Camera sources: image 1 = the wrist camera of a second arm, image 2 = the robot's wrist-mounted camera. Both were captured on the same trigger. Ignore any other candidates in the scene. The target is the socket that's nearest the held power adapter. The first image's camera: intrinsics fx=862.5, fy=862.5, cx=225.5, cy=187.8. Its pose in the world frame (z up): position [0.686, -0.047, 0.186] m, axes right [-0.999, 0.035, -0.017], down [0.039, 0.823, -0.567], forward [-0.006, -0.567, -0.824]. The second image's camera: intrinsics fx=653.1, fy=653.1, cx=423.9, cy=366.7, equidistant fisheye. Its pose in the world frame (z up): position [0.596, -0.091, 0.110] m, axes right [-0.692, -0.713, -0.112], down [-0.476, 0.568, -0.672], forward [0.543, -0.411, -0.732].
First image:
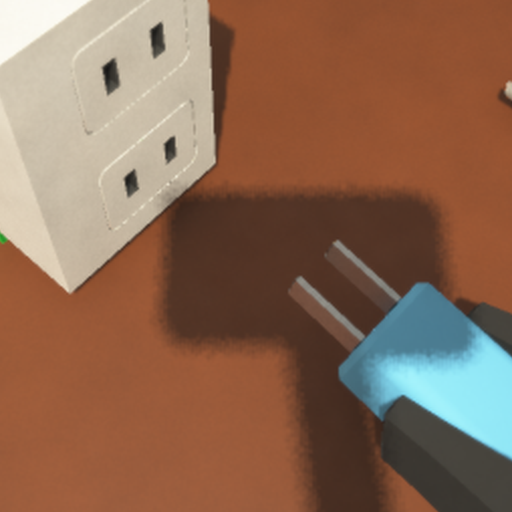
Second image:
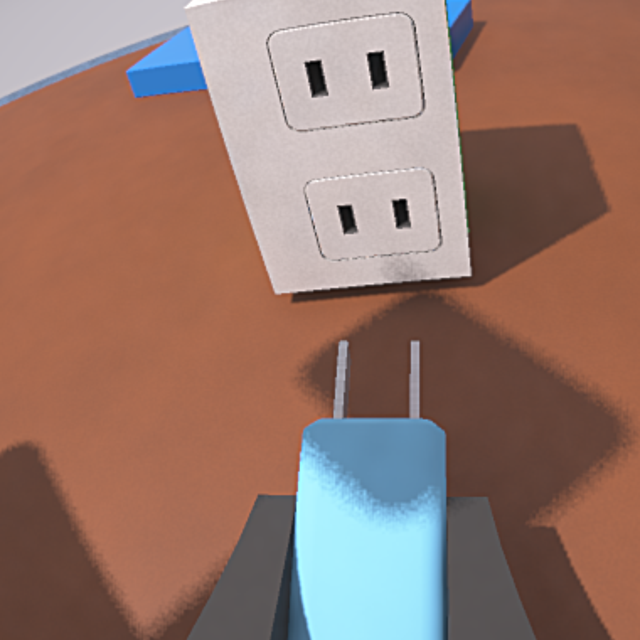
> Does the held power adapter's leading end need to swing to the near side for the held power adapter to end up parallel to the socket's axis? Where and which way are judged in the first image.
no
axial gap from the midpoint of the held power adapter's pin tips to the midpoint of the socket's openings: 0.044 m
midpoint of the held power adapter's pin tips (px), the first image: [311, 265]
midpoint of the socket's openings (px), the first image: [151, 166]
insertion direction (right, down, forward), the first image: [-0.74, -0.55, 0.39]
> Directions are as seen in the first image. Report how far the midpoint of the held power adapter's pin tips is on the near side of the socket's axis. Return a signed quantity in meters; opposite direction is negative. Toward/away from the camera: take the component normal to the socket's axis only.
-0.001
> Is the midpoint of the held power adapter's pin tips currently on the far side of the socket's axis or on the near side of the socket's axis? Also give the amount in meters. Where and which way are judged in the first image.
far side, 0.001 m
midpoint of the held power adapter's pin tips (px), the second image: [380, 349]
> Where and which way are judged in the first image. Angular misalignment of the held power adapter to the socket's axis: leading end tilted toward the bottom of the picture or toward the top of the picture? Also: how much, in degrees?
up, 6 degrees
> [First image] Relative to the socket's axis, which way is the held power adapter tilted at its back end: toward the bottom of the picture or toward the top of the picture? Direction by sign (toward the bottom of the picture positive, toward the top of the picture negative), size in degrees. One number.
6
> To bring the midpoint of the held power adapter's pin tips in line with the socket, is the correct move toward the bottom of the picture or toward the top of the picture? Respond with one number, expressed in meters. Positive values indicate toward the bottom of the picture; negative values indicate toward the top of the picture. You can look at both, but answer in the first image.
0.004
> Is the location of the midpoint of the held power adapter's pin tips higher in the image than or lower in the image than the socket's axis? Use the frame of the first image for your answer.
higher
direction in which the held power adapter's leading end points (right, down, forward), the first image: [-0.72, -0.66, 0.23]
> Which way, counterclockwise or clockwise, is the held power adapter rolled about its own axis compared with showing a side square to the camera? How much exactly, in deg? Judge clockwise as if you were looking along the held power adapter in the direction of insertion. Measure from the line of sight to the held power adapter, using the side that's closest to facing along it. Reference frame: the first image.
clockwise, 31 degrees
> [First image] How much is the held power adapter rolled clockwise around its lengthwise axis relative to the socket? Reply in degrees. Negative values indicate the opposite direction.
6
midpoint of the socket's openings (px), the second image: [374, 216]
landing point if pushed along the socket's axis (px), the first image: [162, 154]
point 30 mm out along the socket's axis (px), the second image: [365, 302]
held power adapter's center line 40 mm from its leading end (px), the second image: [372, 568]
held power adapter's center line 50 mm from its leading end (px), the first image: [498, 437]
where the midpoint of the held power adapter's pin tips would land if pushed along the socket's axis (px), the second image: [389, 212]
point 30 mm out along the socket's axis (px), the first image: [249, 240]
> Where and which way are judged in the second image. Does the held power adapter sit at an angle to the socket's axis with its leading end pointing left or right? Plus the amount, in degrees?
left, 1 degree
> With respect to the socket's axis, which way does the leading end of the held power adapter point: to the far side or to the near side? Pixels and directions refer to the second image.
near side
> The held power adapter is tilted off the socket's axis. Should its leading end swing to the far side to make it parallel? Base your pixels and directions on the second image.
yes
